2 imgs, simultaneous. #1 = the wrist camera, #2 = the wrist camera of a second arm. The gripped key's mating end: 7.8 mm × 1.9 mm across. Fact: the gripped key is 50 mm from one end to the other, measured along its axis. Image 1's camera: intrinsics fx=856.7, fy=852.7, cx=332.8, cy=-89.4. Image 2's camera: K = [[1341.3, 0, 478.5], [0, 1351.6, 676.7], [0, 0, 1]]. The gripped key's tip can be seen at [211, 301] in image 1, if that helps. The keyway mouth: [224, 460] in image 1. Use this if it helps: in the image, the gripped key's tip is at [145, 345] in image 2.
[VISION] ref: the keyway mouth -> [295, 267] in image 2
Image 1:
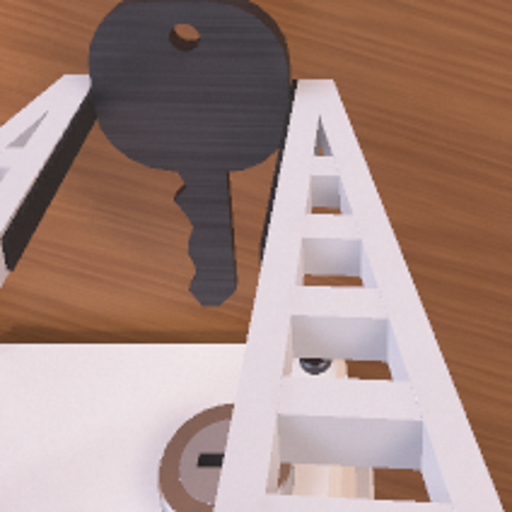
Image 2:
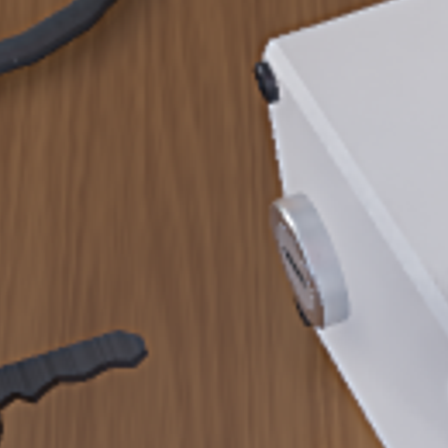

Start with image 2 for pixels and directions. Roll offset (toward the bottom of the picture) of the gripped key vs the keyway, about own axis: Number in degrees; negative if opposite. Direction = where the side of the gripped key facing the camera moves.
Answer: 0.2
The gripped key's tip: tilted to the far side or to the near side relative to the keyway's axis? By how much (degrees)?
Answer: near side, 1.2°
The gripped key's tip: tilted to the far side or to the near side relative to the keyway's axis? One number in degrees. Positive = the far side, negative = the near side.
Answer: -1.2
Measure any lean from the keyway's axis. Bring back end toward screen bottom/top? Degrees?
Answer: Toward screen bottom, 3.0°
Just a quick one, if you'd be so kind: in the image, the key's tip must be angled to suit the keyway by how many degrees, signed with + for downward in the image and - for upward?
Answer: -3.0°
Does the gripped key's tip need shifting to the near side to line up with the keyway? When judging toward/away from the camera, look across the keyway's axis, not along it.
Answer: yes
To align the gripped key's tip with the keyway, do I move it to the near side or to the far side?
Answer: near side
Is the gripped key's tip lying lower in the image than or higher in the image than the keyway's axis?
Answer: lower
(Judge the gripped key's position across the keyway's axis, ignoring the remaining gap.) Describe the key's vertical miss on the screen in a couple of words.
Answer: Too far down
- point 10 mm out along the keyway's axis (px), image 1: [217, 412]
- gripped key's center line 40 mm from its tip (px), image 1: [190, 67]
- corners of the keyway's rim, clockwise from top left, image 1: [199, 452], [252, 453], [250, 467], [196, 467]
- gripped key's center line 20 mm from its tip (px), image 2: [21, 384]
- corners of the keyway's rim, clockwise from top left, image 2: [284, 245], [304, 279], [306, 290], [286, 255]
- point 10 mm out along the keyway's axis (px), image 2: [237, 289]
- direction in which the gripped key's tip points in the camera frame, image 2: [0.91, -0.35, 0.20]
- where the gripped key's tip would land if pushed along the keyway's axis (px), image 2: [298, 287]
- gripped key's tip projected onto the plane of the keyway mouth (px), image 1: [231, 432]
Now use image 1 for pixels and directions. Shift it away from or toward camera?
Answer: Toward
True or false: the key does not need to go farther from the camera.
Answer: True
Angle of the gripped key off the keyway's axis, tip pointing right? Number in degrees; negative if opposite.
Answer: -2.5
